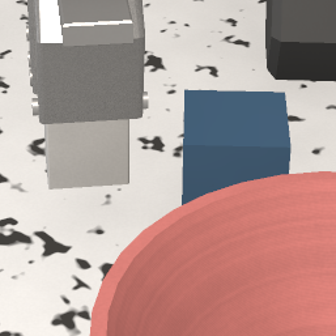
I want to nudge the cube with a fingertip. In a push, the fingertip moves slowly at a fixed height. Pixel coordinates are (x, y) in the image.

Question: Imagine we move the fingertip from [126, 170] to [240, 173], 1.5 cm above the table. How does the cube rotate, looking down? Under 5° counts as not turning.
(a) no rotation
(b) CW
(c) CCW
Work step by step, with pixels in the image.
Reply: In the image, it goes mostly right.
The center of mass is at [233, 160].
The push's line passes below the center of mass.
Pushing right, below the center of mass, turns it counterclockwise.
Answer: c
